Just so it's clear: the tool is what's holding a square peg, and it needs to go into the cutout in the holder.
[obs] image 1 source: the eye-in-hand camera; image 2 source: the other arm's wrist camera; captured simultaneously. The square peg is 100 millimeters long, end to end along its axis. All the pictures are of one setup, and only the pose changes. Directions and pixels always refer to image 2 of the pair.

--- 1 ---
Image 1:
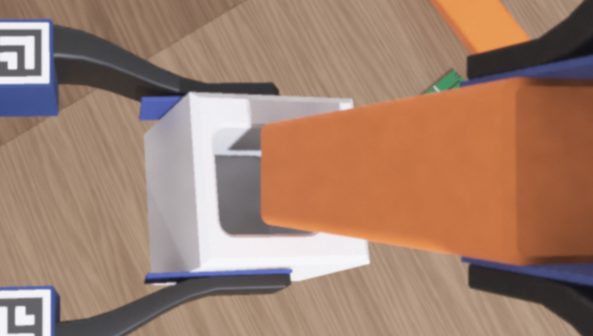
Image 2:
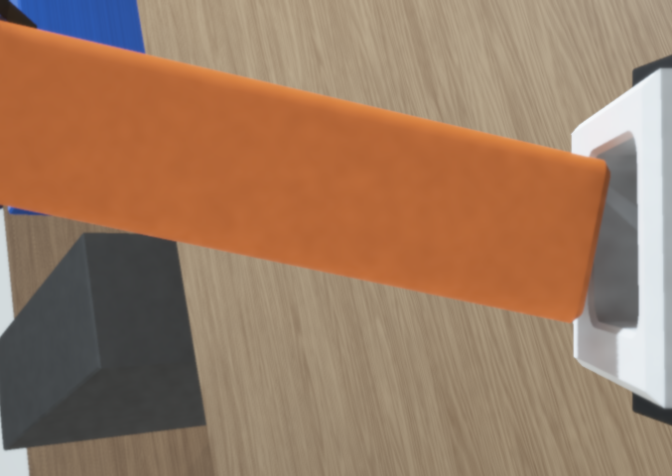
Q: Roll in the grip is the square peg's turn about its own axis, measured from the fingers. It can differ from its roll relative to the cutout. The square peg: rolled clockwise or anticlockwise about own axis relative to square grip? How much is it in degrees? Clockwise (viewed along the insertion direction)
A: 0°

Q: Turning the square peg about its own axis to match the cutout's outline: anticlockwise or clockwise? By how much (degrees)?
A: 0°

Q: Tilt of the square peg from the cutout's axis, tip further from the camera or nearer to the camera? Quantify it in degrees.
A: further, 6°

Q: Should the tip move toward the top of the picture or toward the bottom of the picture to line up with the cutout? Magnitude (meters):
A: up, 0.0010 m

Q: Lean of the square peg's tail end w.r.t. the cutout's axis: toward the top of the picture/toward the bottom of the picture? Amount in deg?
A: up, 12°

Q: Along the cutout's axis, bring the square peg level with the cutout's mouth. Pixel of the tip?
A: (594, 243)

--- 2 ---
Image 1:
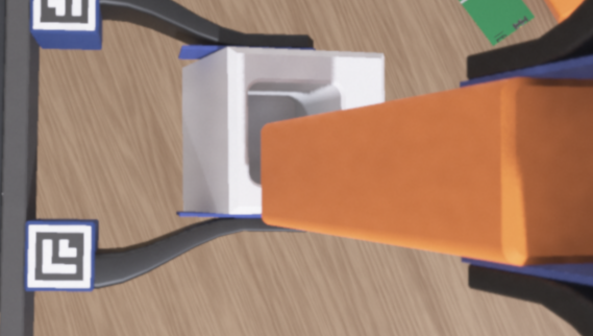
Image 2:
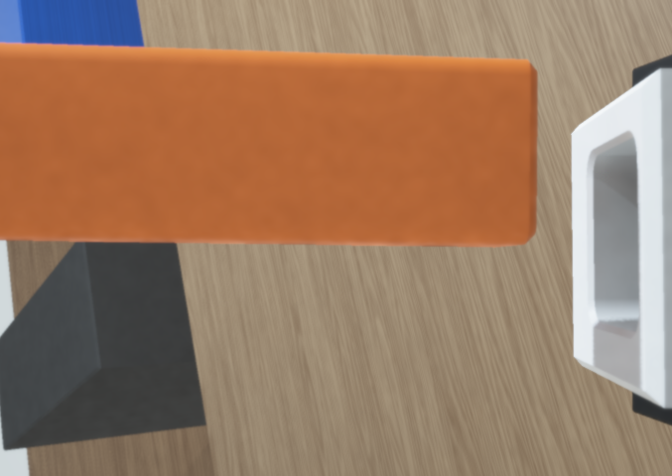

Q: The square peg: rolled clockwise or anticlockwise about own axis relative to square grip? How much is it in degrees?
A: 0°

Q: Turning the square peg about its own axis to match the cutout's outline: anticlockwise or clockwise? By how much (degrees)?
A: 0°

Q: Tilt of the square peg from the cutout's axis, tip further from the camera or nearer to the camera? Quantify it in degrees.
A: further, 4°

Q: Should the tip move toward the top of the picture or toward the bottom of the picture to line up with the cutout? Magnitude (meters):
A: down, 0.0105 m

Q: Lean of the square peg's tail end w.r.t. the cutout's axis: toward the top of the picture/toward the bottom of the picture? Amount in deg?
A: up, 1°

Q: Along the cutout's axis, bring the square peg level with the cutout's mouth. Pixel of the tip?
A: (615, 160)

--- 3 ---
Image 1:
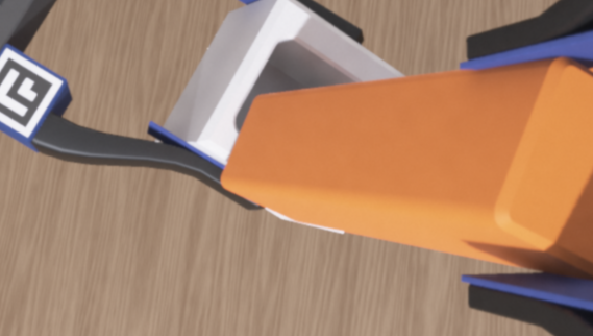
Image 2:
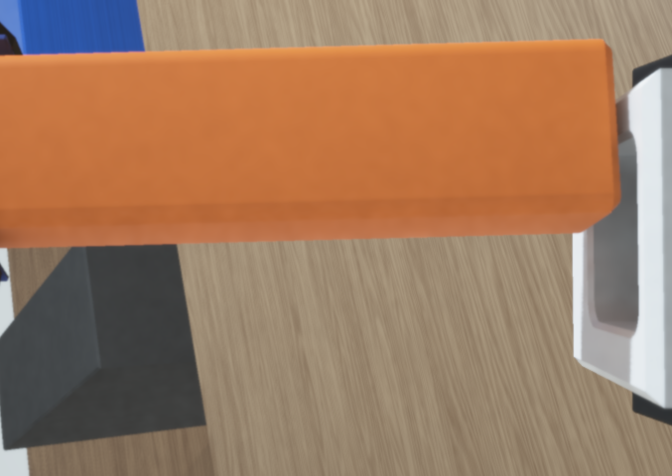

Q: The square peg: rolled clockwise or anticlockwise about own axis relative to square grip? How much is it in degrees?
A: clockwise, 24°

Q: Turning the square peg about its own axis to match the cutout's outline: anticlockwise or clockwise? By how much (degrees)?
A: clockwise, 6°

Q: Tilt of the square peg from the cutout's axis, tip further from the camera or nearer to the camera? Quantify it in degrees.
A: nearer, 1°

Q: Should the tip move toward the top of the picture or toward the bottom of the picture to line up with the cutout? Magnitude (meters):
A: down, 0.0132 m

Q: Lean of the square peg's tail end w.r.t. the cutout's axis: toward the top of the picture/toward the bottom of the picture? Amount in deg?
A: down, 1°

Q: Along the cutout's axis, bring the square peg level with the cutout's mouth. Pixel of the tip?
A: (607, 142)

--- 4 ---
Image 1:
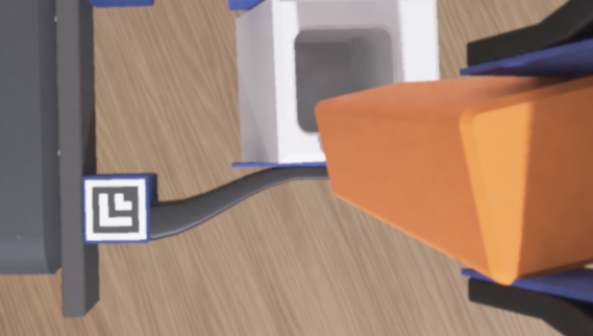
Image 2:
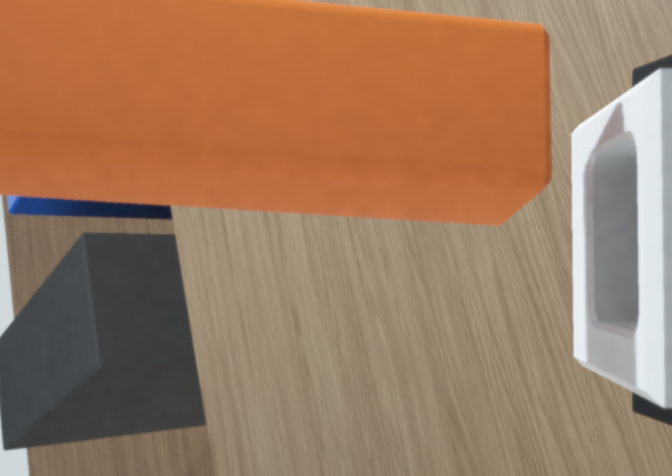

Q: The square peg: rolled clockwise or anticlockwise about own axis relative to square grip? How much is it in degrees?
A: anticlockwise, 13°

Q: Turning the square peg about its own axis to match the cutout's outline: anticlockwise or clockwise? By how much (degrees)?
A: clockwise, 11°

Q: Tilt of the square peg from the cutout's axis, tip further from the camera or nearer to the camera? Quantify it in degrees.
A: further, 8°

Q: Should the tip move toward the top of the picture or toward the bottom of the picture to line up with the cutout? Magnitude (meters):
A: down, 0.0148 m

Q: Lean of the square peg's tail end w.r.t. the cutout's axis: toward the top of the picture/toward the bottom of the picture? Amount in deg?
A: up, 4°

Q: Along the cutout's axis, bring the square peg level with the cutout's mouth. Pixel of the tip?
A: (606, 131)
